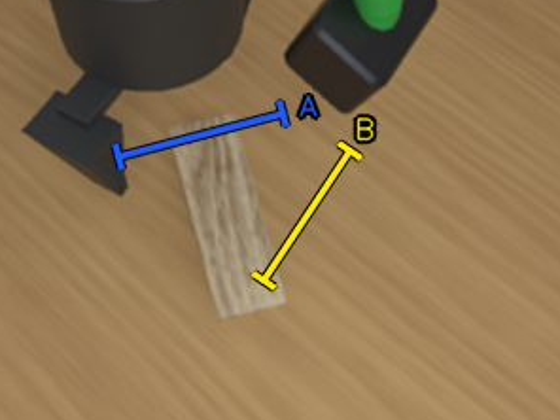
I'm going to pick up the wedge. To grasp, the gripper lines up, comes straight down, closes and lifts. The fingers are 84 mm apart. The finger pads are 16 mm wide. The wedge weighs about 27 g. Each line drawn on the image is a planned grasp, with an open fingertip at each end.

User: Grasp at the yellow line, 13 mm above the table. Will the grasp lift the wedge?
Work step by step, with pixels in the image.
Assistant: Open fingertips: (263, 280) and (350, 150)
Way in: clear.
Between the pads: nothing. They close 3 mm short of it.
Answer: No
